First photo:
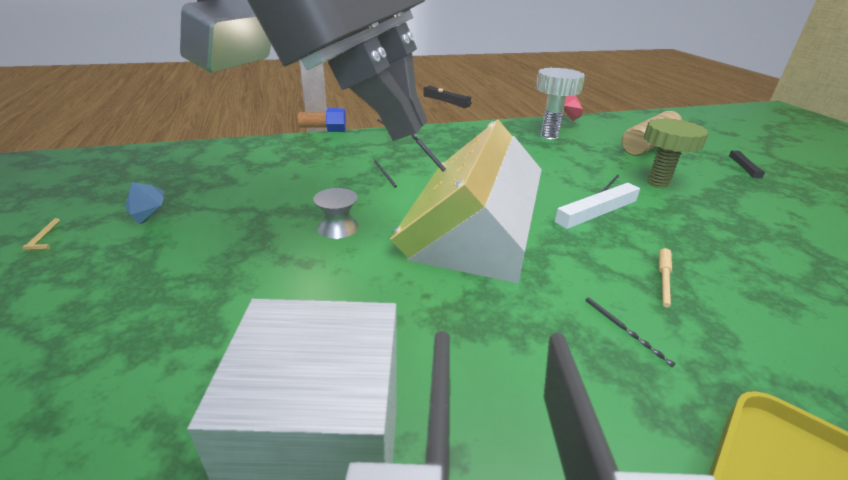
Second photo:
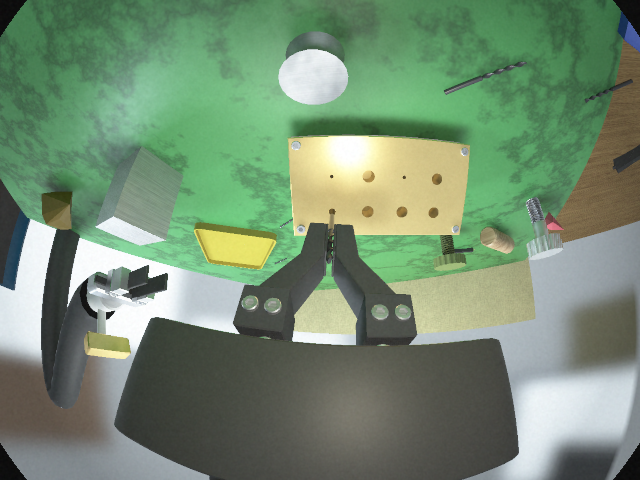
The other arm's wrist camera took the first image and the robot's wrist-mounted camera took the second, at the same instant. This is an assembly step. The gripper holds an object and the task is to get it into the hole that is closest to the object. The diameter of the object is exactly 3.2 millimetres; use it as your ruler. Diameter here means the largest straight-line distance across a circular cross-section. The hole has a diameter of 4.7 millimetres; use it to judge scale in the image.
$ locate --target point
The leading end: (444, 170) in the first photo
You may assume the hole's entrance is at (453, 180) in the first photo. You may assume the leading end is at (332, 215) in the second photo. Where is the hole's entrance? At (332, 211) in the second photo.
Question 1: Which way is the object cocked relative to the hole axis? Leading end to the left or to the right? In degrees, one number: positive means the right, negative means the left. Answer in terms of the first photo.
0
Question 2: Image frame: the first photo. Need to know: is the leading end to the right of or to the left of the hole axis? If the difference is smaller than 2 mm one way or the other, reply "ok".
ok
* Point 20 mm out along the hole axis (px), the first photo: (433, 157)
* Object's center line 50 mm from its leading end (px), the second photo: (330, 251)
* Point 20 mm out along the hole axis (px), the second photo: (331, 221)
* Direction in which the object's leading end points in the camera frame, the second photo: [0.06, -0.40, 0.91]
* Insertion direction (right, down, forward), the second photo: [0.06, -0.40, 0.91]
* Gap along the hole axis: 9 mm
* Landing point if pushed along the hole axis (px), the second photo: (332, 211)
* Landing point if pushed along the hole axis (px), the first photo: (453, 180)
